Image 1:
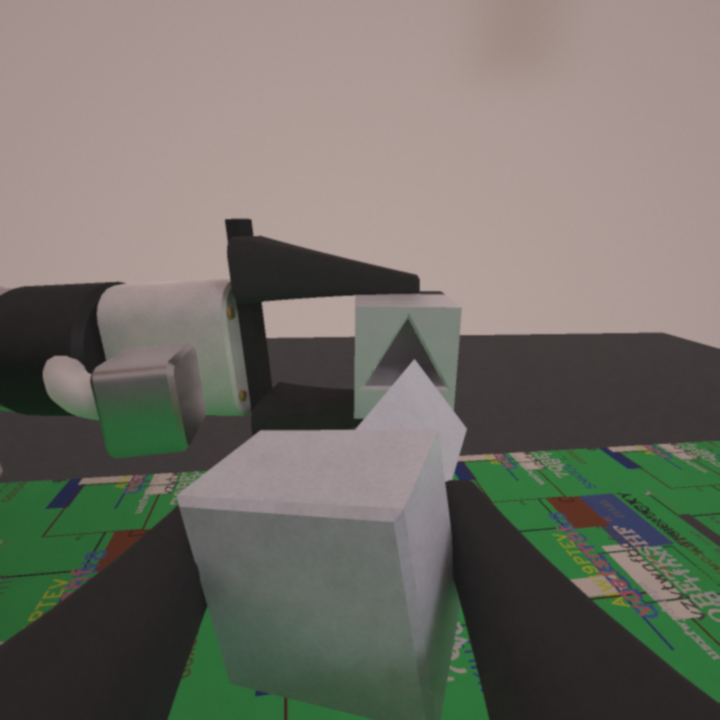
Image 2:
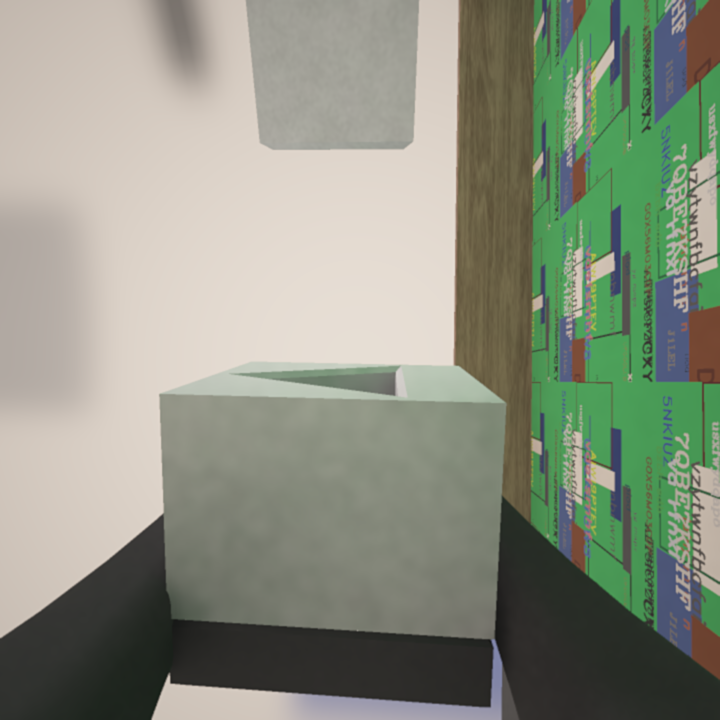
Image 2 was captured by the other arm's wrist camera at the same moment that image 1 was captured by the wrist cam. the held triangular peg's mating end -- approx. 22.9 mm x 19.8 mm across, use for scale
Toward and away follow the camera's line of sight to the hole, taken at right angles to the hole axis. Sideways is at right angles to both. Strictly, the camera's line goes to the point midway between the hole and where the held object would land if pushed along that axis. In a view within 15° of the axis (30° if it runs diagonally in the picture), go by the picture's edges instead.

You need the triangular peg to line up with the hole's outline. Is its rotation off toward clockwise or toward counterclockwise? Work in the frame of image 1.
It's off toward counterclockwise.
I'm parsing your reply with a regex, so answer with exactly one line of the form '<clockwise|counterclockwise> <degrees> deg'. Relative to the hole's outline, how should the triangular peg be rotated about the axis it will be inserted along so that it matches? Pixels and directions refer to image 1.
clockwise 10.4 deg
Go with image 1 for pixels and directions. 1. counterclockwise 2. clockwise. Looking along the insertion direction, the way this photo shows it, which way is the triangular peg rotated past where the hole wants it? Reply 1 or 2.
1
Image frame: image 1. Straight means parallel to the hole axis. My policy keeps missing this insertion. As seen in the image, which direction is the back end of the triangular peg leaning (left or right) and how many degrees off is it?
Left, 18.7 degrees
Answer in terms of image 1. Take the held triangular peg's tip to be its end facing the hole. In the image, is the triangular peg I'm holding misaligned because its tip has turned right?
Yes
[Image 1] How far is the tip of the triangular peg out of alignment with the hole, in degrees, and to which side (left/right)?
18.7 degrees, right
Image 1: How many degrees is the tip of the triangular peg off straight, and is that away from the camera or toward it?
7.5°, away from the camera
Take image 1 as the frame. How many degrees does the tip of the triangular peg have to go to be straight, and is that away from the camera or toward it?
7.5°, toward the camera
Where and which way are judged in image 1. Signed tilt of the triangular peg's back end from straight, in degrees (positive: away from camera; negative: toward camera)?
-7.5°
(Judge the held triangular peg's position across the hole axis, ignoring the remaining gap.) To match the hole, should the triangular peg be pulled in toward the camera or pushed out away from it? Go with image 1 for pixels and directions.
Pulled in
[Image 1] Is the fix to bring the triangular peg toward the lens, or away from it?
Toward the lens, 1.0 mm.
